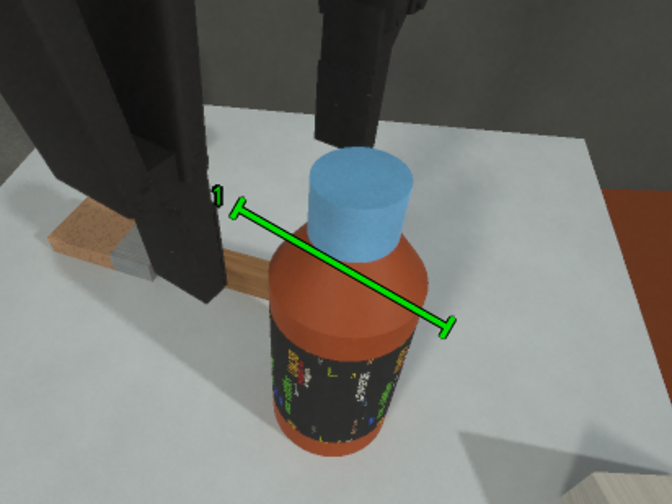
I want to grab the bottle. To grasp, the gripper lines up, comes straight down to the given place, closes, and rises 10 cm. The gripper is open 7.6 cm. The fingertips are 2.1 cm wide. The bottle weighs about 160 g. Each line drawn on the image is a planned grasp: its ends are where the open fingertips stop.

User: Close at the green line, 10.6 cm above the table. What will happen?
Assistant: It's held firmly, and lifts cleanly.
